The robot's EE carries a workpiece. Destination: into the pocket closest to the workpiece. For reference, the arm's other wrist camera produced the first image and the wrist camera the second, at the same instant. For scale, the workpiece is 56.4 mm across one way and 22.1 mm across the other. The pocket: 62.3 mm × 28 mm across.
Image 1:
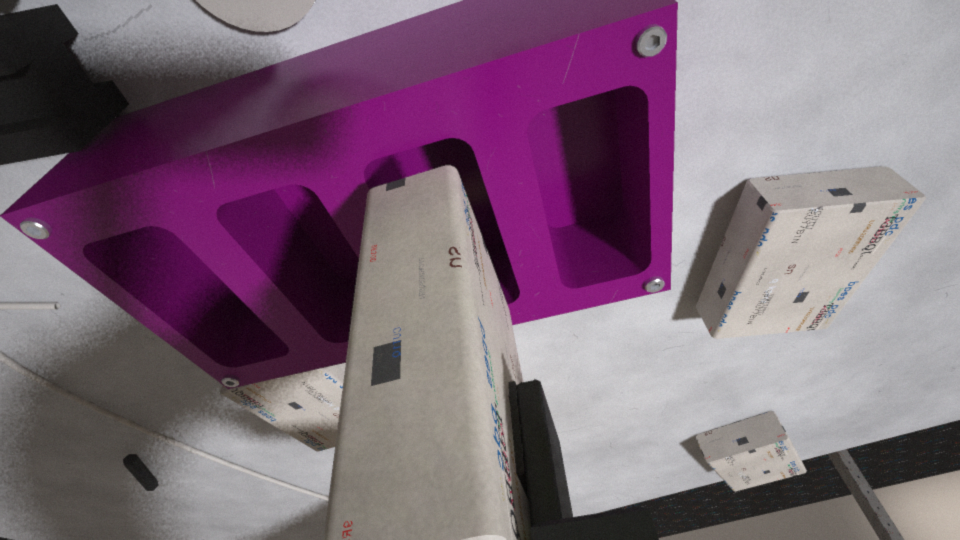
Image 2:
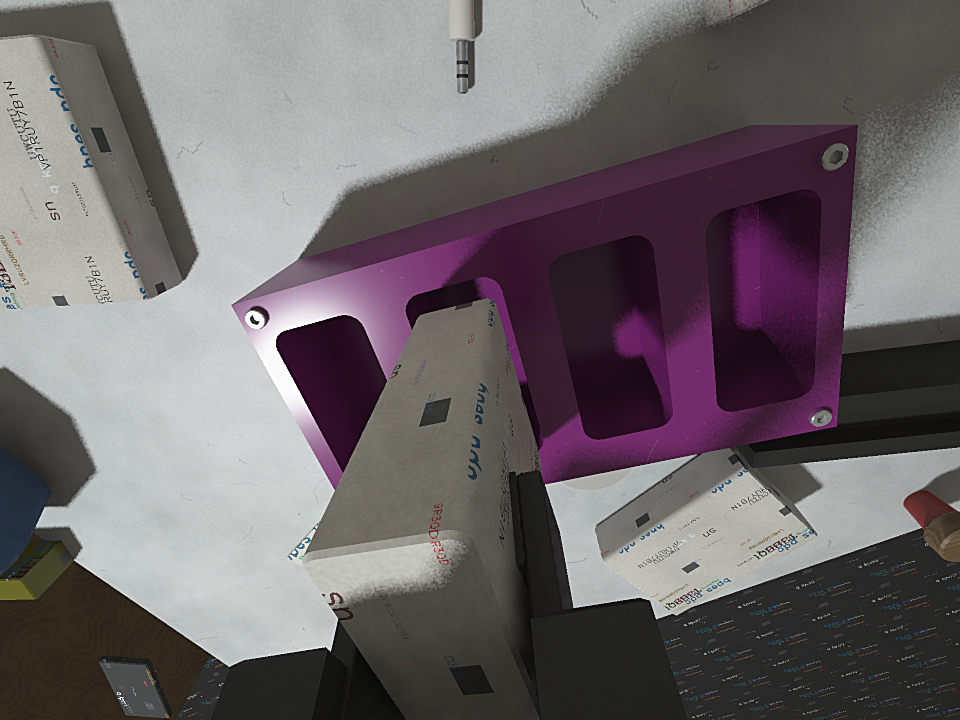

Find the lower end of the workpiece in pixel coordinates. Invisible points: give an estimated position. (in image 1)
[447, 260]
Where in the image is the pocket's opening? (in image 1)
[452, 243]
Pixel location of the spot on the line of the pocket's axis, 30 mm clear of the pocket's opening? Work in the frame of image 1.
[454, 327]
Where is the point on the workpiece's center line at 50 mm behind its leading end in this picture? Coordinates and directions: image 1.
[461, 434]
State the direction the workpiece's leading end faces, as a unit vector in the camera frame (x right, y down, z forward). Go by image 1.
[-0.10, -0.69, 0.72]
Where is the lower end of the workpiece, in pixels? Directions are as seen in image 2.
[483, 394]
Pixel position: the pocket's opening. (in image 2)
[479, 381]
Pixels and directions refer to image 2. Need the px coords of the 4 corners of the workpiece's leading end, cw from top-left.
[417, 317], [492, 298], [539, 460], [475, 471]
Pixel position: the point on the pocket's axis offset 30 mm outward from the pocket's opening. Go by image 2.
[475, 441]
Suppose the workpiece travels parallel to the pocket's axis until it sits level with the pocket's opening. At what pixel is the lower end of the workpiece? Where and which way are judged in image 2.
[483, 381]
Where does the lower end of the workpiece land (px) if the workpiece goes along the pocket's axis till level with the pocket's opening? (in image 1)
[447, 242]
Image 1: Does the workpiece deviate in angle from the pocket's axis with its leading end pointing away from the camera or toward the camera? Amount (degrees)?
Away, 1°
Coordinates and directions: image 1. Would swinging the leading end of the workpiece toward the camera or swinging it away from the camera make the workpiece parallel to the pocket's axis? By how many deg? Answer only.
Toward, 1°
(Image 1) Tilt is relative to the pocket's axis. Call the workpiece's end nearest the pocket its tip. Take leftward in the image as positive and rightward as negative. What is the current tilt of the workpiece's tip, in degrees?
2°
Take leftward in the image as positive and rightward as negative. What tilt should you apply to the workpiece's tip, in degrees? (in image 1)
-2°
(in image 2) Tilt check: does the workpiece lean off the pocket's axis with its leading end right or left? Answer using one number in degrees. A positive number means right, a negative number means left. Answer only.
2
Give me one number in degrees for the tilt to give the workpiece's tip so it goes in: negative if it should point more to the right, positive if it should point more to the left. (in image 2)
+2°
